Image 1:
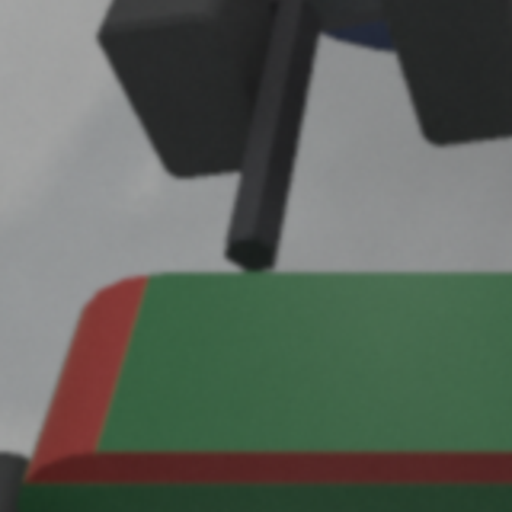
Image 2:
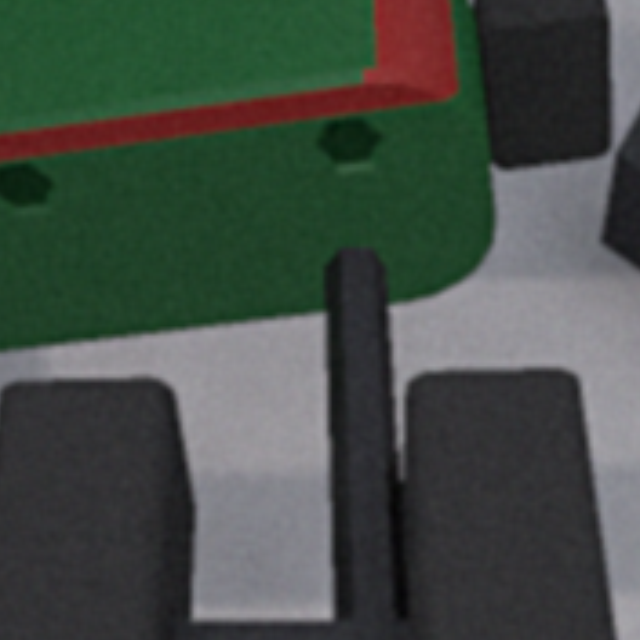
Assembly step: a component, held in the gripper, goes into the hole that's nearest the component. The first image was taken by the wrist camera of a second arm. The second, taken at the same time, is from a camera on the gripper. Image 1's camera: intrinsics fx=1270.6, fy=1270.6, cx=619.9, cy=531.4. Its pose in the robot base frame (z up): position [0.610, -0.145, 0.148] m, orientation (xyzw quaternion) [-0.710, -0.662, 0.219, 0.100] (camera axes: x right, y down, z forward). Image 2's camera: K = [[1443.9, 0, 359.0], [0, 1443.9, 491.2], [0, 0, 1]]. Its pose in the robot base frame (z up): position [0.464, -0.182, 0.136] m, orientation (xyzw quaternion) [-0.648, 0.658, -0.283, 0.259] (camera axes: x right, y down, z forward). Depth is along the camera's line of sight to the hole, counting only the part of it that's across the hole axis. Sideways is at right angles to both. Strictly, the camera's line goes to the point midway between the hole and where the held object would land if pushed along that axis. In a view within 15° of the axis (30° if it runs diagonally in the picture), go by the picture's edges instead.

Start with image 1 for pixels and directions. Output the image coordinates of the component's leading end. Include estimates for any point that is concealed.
[250, 256]

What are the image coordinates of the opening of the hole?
[217, 328]

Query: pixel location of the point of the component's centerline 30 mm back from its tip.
[299, 21]

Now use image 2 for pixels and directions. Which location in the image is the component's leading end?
[355, 265]

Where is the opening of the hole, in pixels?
[349, 145]

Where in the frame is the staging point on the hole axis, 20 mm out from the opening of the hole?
[354, 350]

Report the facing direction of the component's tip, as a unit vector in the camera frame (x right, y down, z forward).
[-0.03, -0.80, 0.60]

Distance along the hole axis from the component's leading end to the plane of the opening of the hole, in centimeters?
1.0 cm

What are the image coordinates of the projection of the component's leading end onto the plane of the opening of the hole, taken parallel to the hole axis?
[352, 169]

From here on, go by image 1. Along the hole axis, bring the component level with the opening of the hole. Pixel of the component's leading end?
[227, 351]

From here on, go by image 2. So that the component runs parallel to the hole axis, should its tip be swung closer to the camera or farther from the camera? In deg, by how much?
Closer, 1 deg

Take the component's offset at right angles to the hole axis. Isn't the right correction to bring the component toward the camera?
Yes

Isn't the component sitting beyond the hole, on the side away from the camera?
Yes

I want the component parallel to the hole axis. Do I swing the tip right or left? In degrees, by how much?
Right, 1 deg

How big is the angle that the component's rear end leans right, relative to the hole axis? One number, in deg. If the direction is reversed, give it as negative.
1

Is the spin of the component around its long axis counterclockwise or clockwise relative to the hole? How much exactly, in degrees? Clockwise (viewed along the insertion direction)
Clockwise, 12 deg

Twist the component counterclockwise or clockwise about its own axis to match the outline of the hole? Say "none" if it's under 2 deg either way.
Counterclockwise

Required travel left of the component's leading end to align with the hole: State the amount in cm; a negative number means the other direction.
0.0

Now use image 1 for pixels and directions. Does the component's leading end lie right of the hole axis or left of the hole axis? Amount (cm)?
Right, 0.1 cm
